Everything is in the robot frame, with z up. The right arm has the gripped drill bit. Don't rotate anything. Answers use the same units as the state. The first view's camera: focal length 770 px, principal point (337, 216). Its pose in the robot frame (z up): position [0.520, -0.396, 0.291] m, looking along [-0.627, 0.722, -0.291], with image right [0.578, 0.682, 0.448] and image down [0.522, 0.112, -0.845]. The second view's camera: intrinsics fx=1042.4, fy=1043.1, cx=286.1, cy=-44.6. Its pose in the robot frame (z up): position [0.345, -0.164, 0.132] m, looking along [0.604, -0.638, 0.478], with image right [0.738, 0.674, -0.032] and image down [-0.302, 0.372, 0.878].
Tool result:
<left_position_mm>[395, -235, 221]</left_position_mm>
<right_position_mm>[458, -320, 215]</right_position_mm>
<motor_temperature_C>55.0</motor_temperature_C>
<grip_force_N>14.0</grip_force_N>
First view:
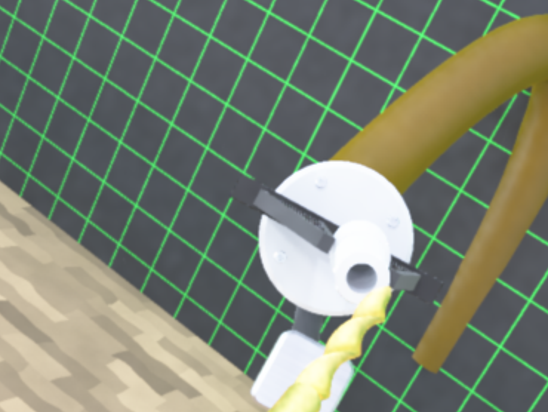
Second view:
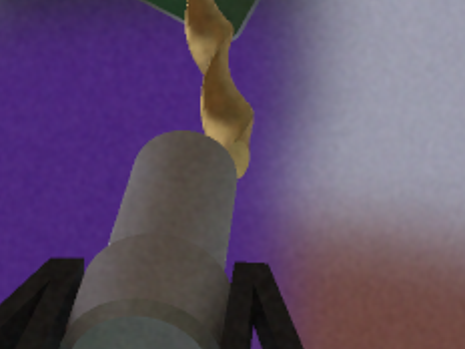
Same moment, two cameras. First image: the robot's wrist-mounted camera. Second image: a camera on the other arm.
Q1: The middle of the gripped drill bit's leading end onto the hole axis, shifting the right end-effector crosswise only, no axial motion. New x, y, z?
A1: [453, -325, 217]
